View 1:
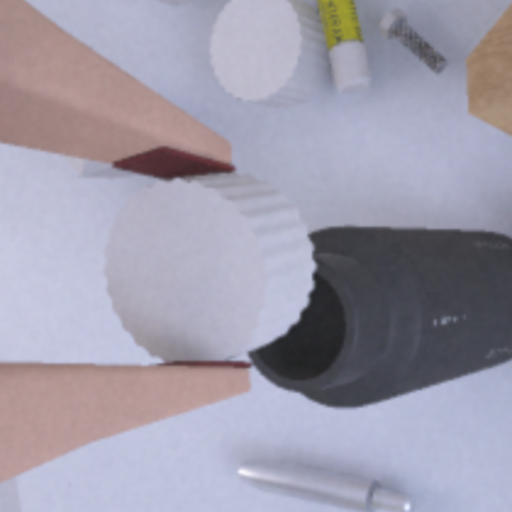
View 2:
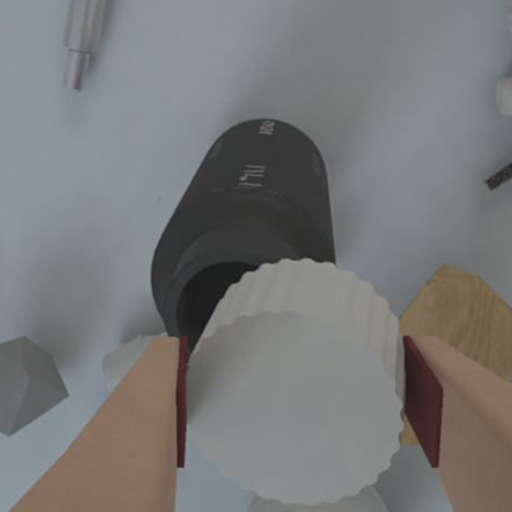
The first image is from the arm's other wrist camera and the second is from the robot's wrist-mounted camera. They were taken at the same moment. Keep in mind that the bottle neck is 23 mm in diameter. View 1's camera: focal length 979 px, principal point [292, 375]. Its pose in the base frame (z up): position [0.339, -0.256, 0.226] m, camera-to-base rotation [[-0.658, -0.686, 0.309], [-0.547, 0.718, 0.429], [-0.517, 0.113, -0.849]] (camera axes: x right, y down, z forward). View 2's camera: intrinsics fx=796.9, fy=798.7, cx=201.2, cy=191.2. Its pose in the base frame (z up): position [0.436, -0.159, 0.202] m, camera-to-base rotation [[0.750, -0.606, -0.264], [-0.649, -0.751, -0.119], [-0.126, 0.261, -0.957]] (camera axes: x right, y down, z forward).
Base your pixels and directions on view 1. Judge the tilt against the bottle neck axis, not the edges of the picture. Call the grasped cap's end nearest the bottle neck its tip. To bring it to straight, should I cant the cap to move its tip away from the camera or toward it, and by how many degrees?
Tip toward the camera, 4°

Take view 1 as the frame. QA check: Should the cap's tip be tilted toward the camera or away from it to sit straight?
The tip should be tilted 4° toward the camera.

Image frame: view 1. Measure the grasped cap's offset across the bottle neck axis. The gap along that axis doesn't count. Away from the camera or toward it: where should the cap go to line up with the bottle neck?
Toward it
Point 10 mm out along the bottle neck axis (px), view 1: [263, 328]
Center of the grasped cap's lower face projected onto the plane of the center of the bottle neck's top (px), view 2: [305, 312]
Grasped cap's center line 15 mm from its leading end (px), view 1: [183, 275]

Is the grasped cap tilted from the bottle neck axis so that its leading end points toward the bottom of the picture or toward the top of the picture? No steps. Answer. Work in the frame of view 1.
Up

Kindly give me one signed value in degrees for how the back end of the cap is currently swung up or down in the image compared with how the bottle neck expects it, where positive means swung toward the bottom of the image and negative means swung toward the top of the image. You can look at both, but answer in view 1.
+7°
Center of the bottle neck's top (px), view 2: [235, 317]
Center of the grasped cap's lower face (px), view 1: [235, 261]
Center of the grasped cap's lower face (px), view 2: [305, 348]
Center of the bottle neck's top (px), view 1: [295, 324]
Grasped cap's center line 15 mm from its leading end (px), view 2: [289, 409]
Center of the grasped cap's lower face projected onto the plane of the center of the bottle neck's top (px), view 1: [278, 260]
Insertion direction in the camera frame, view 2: [0.13, -0.26, 0.96]

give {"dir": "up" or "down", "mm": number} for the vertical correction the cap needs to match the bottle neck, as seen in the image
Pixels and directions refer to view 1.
{"dir": "down", "mm": 10.8}

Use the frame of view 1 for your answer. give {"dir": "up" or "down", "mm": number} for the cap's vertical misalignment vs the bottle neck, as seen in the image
{"dir": "up", "mm": 10.8}
